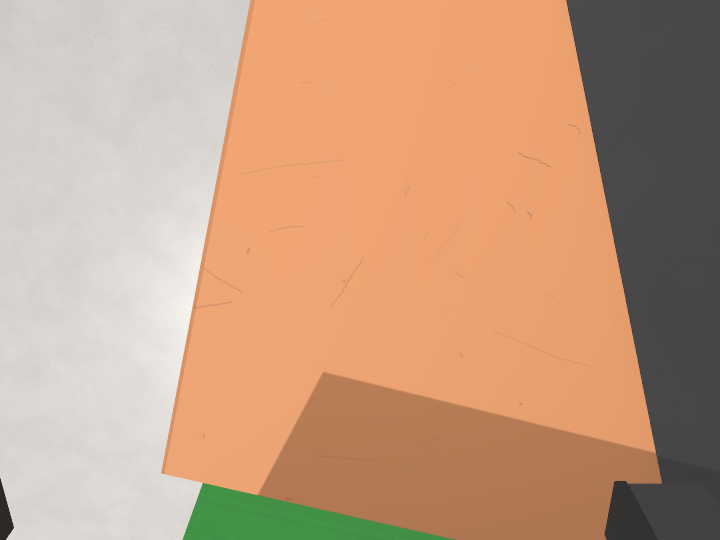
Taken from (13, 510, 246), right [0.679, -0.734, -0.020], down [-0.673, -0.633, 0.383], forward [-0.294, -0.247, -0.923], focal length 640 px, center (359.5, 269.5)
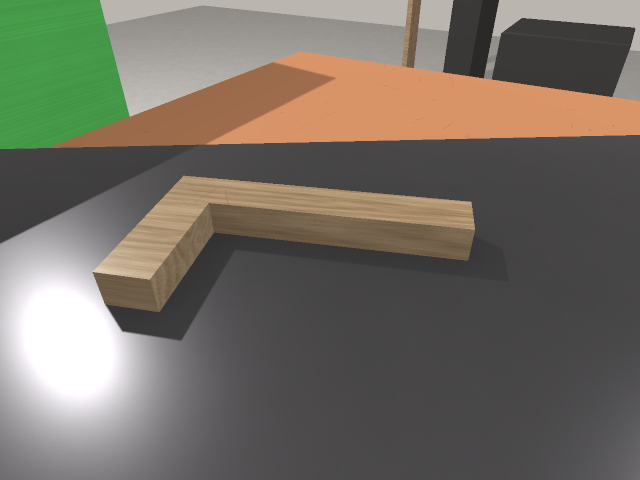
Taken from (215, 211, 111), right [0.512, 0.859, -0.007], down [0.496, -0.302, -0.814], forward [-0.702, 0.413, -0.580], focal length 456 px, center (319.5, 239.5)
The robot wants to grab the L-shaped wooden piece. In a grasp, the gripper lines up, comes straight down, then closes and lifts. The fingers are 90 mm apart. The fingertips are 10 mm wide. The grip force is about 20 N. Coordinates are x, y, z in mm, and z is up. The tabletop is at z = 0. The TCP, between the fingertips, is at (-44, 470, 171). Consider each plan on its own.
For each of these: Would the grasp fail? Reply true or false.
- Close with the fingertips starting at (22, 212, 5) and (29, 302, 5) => true
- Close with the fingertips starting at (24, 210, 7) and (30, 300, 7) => true
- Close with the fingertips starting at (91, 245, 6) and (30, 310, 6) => false
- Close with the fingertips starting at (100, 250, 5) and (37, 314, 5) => false
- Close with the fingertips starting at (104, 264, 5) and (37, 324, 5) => false
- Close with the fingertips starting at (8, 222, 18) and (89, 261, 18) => true
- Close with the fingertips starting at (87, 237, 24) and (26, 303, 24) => true
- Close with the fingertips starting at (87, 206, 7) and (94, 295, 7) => true
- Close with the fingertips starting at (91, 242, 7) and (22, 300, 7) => false
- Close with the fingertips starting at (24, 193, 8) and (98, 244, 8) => false
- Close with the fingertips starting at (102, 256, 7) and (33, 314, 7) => false
